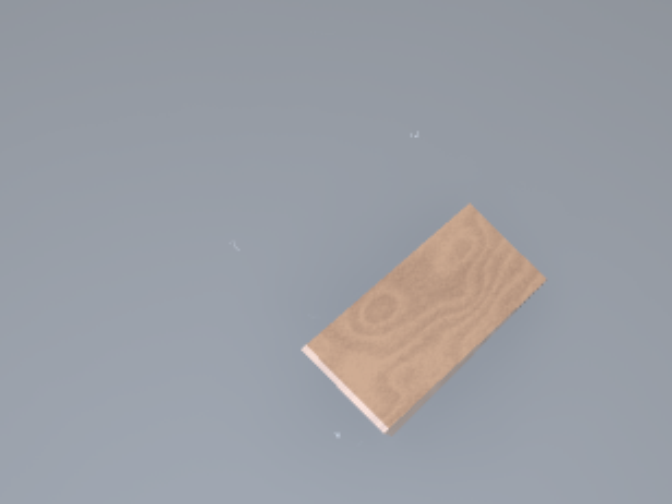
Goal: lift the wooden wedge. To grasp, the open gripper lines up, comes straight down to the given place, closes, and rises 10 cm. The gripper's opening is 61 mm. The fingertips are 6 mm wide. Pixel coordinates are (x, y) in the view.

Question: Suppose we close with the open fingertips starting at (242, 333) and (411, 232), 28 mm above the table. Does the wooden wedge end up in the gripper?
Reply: No
